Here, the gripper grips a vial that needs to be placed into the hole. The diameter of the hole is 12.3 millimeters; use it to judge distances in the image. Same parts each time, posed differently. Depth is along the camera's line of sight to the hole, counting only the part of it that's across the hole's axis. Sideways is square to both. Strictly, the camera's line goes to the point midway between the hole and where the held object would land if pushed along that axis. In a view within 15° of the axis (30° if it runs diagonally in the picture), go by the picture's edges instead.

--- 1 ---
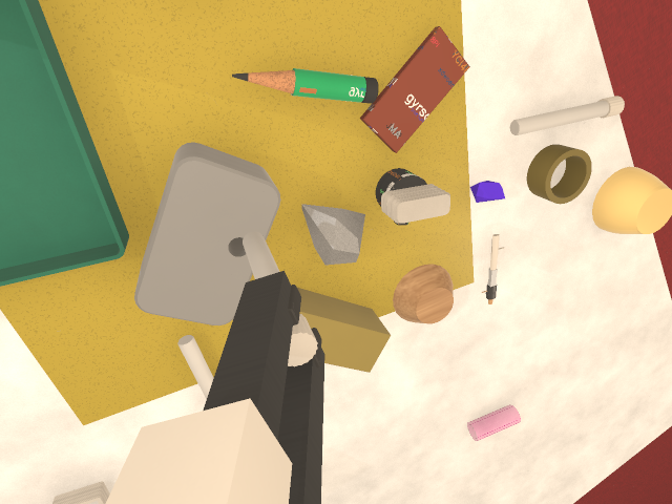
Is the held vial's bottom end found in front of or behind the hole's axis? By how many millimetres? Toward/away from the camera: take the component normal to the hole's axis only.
11 mm in front
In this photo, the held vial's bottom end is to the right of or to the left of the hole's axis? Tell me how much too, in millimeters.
8 mm right
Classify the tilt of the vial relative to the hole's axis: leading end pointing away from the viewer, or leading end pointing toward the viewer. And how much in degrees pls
2° toward

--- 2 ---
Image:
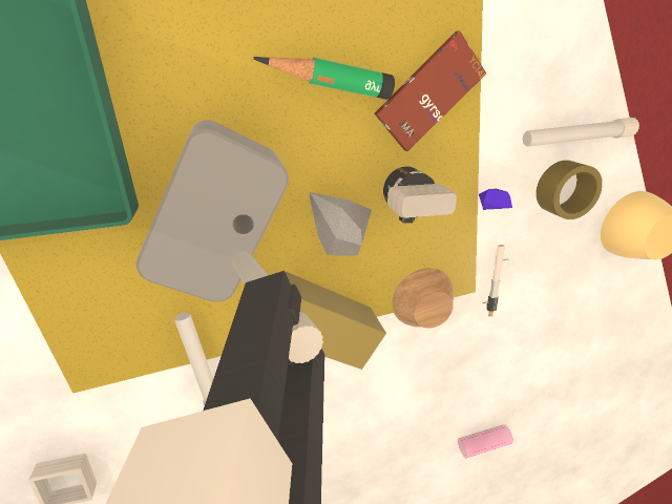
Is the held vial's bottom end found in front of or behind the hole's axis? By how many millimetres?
9 mm behind
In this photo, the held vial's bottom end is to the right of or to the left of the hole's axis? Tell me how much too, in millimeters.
3 mm left
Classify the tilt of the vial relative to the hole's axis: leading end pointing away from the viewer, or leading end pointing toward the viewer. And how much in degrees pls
4° away

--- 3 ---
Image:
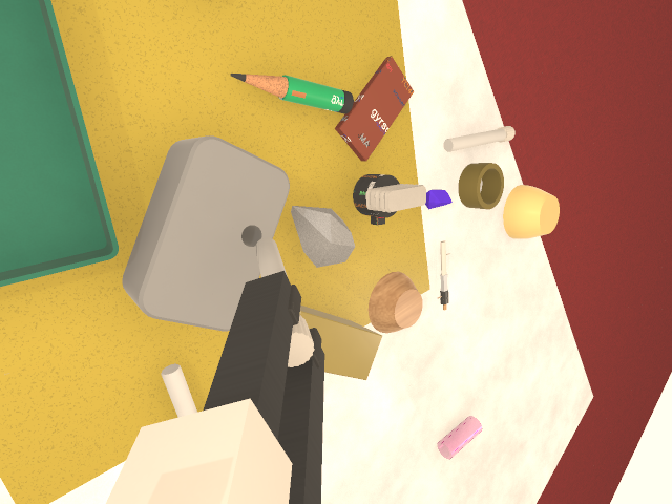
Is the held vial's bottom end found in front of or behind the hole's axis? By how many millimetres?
4 mm behind
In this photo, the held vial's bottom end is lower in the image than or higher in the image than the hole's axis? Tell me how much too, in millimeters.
3 mm lower
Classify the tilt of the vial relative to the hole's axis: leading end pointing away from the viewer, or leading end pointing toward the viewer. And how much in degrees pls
16° away

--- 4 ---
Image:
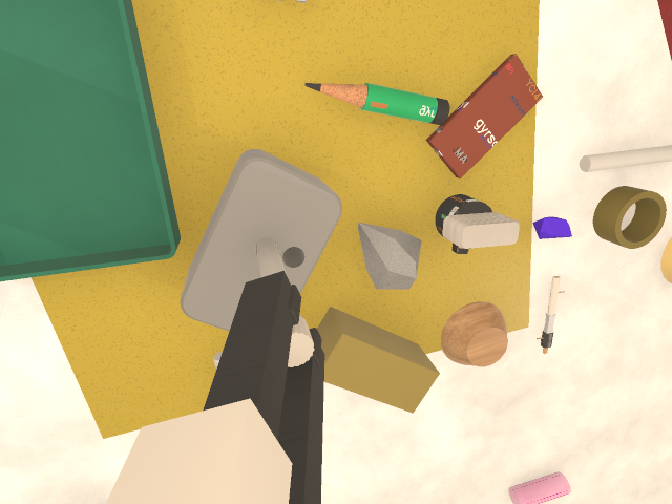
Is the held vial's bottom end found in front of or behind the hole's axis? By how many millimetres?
10 mm in front
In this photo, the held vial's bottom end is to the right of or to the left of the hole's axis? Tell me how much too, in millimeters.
13 mm left
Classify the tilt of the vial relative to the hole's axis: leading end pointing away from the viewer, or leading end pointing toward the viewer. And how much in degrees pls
4° toward

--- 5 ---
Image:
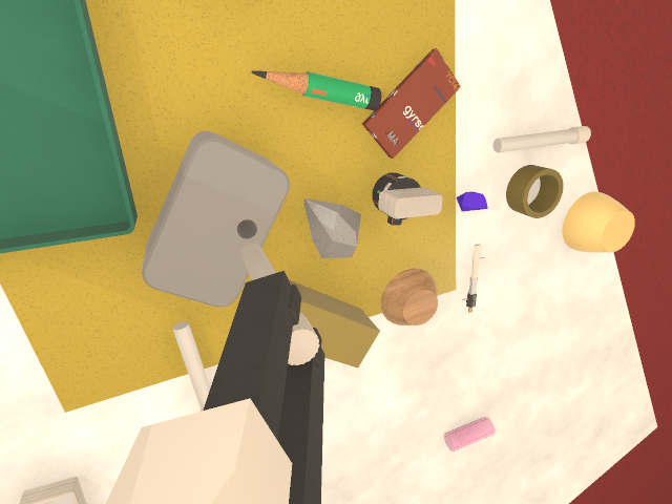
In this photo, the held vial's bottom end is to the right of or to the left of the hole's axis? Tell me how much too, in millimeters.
4 mm left
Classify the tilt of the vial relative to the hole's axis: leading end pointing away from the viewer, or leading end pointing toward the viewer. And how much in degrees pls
0°

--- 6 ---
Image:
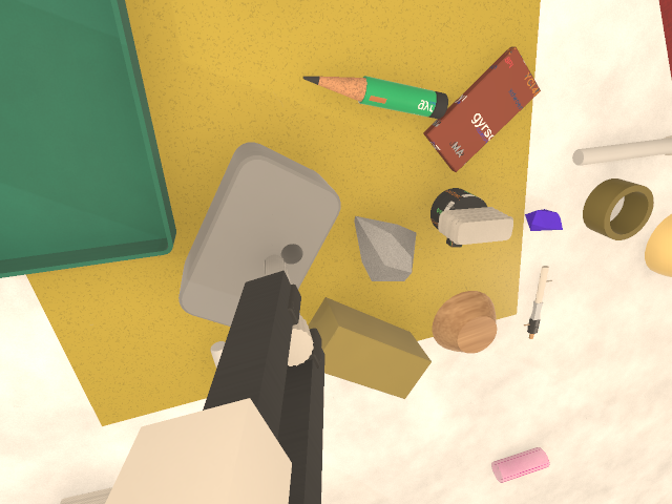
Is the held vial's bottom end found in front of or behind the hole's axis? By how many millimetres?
1 mm behind
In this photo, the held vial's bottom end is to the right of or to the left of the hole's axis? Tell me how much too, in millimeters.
11 mm left
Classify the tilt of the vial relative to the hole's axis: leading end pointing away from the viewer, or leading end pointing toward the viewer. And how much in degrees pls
7° away

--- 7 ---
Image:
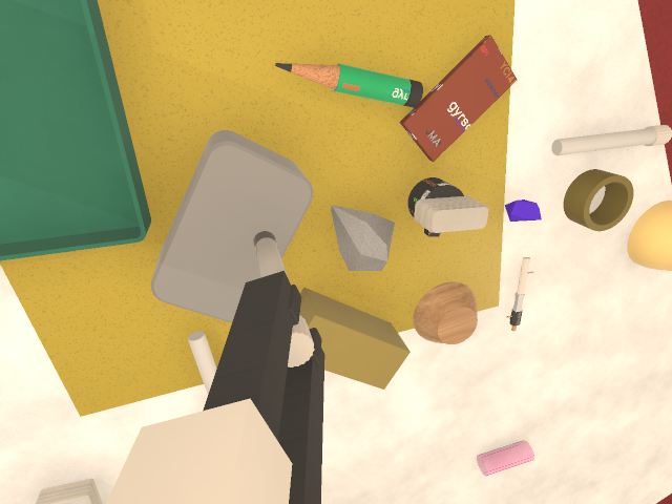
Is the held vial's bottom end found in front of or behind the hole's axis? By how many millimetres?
0 mm
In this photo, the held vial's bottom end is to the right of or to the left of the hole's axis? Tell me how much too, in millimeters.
0 mm
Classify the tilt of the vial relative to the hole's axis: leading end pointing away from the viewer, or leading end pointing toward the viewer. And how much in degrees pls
0°

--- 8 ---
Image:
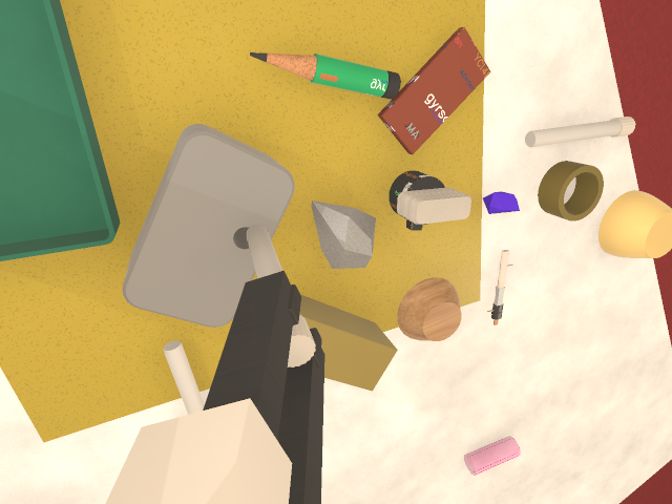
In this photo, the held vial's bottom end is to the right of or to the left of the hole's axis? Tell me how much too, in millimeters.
6 mm right
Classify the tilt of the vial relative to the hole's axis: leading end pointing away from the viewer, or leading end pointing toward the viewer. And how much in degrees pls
6° toward
